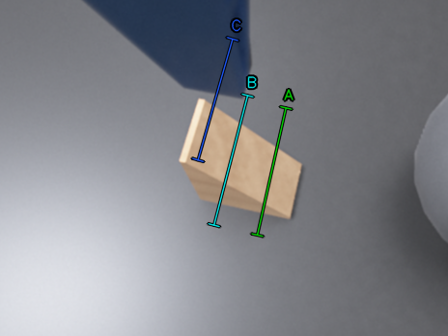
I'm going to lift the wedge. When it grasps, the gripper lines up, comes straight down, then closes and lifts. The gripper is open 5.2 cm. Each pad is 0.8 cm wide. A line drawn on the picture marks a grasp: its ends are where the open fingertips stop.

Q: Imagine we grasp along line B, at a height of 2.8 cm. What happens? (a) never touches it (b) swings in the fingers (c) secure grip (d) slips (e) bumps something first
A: c
